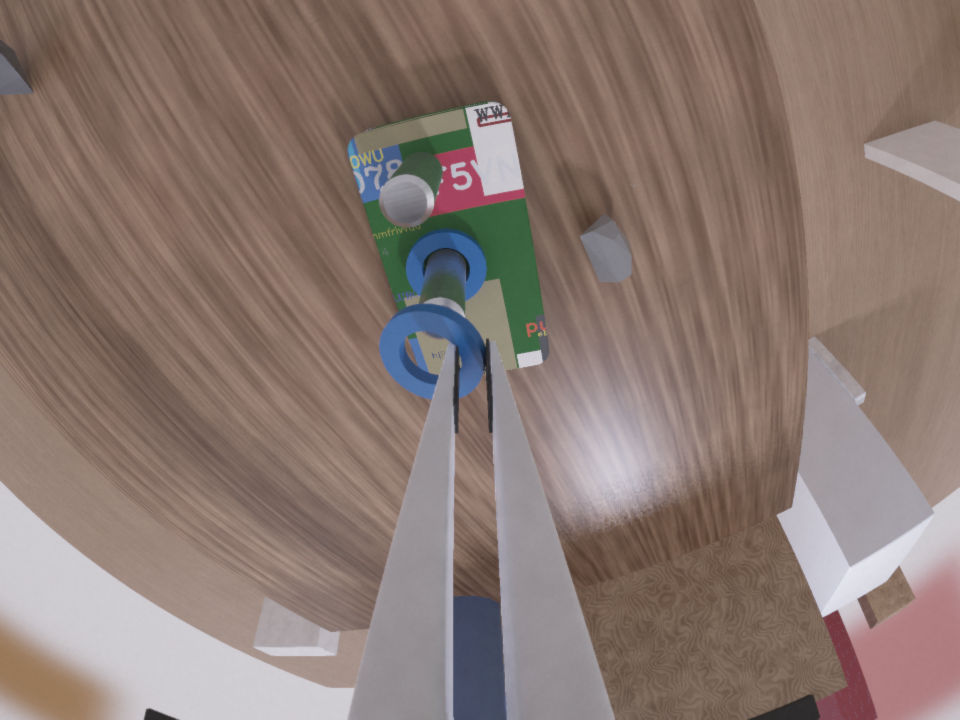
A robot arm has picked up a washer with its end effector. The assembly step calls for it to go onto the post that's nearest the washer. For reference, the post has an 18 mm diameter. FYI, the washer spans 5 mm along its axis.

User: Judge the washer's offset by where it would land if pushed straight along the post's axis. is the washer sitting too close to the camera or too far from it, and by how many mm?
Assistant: too far from the camera, 3.0 mm
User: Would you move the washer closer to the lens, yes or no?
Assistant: Yes
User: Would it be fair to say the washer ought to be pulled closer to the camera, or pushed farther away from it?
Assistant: pulled
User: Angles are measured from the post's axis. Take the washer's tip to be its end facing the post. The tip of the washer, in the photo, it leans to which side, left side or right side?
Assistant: right
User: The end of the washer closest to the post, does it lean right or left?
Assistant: It leans right.
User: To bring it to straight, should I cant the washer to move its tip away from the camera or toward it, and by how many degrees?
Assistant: Tip away from the camera, 3°
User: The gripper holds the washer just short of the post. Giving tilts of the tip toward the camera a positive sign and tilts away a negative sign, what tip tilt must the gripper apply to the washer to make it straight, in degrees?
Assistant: -3°
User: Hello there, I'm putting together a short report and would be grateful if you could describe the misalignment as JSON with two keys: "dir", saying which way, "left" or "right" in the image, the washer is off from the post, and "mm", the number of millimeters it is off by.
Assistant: {"dir": "left", "mm": 0.9}
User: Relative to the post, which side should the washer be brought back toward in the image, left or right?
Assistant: Right
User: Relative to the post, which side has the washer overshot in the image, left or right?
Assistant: Left
